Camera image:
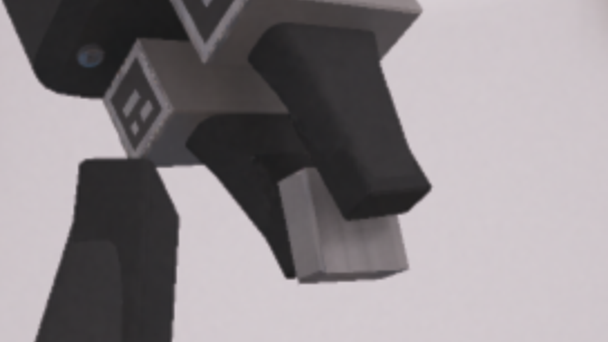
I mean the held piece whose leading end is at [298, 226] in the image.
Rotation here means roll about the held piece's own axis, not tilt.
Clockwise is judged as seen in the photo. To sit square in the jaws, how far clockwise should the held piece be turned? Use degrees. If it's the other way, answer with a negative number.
-17

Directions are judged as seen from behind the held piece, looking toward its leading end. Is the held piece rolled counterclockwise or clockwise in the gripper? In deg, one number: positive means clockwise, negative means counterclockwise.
-17

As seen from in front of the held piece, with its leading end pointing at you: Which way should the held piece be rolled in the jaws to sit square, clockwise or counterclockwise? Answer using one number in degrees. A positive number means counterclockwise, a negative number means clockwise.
17

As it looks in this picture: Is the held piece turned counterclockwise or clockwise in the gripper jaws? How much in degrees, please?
clockwise, 17°
